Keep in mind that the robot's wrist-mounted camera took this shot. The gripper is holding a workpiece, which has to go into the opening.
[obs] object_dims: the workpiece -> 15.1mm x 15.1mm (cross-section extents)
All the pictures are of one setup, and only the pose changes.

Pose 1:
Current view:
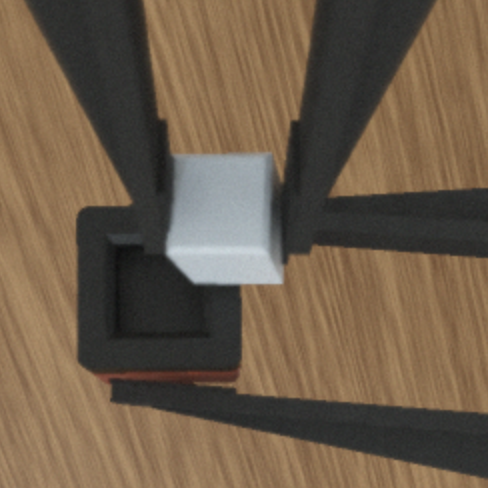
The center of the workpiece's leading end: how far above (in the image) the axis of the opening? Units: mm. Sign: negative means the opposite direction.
6.9
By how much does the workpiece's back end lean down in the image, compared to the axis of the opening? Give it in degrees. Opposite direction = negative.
0
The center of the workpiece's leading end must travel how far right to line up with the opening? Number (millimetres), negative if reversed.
-14.2
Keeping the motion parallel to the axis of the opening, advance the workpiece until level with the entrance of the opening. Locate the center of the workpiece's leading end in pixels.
(240, 246)
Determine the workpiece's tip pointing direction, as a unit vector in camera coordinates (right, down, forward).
[0.16, 0.08, 0.98]
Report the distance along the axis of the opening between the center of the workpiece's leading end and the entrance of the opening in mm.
Can't tell exactly from nearly end-on: about 0 to 13 mm. A side view would help.

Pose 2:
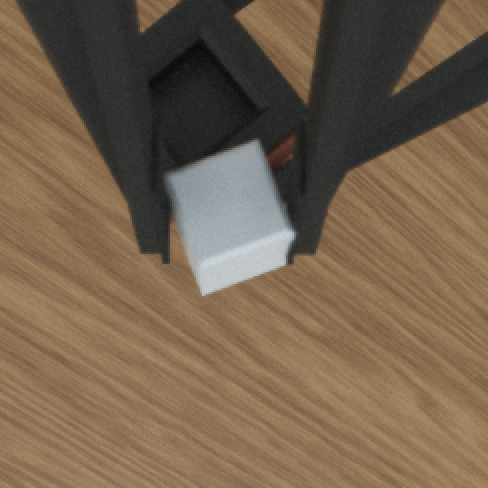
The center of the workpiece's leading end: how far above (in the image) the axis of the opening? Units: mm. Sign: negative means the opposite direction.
-24.4
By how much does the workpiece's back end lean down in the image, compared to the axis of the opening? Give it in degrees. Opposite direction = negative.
-6
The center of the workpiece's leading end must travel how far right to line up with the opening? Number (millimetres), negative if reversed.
-5.8
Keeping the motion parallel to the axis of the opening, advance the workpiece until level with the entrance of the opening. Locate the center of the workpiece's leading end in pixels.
(227, 242)
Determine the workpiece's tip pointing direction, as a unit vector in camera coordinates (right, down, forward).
[0.00, 0.07, 1.00]
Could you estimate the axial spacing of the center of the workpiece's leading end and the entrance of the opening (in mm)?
1.8 mm
